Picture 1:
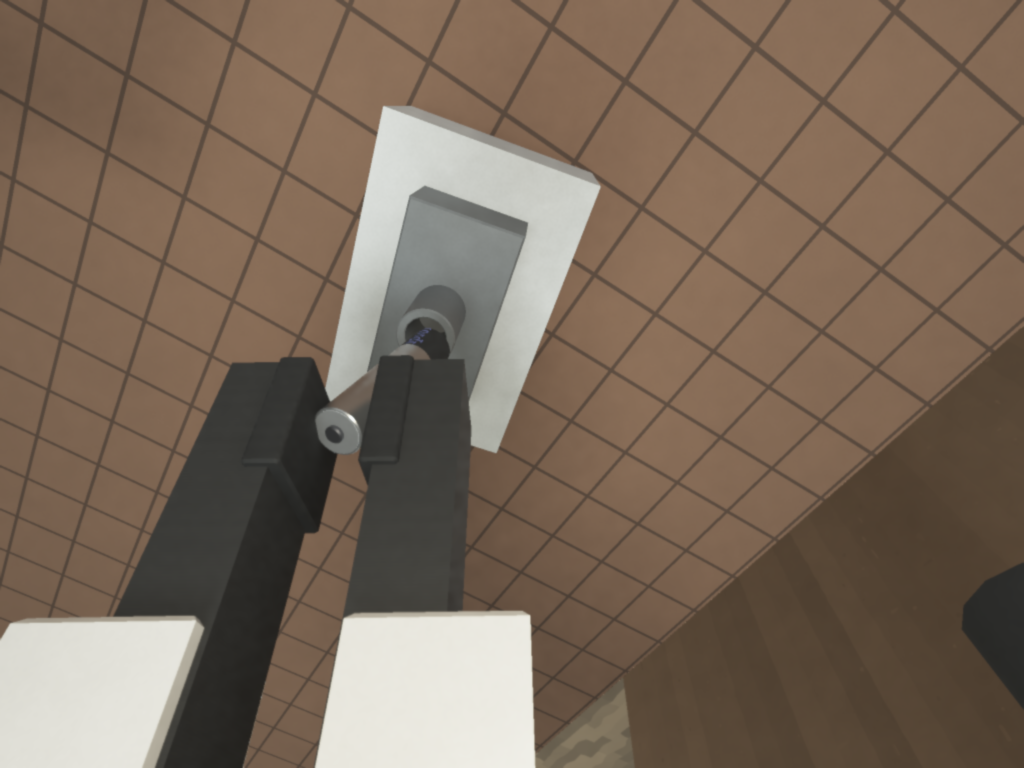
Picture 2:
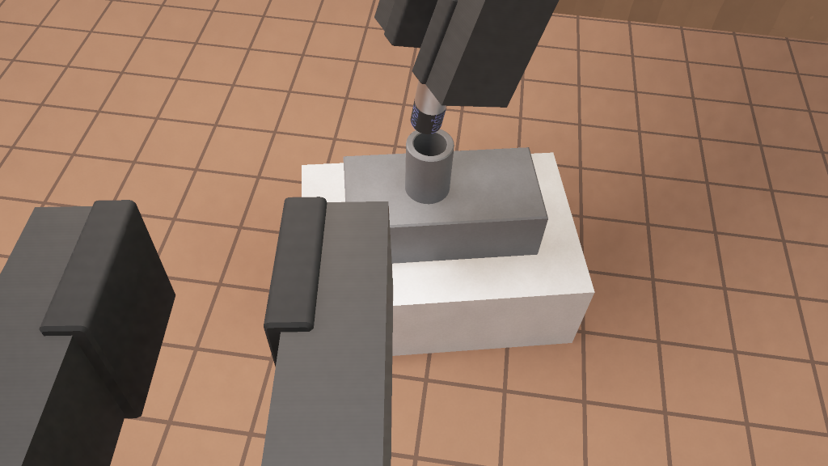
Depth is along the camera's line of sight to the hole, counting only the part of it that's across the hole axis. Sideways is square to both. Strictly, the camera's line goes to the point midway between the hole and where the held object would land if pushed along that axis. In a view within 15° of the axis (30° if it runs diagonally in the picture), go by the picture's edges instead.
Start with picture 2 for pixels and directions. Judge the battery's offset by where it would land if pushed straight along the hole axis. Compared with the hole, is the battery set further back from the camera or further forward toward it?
Further back
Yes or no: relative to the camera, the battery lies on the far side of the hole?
Yes
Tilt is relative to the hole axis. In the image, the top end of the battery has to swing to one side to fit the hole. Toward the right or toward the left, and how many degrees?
Toward the left, 6°
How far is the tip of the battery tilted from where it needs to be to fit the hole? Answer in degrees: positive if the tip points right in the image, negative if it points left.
-6°
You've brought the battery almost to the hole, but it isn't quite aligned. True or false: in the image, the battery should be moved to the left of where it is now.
False
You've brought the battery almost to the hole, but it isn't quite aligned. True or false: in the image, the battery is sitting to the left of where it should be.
True
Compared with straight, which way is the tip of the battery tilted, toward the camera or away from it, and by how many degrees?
Away from the camera, 12°
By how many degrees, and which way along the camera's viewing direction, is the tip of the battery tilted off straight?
12° away from the camera
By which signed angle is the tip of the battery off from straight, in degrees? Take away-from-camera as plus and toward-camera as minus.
+12°
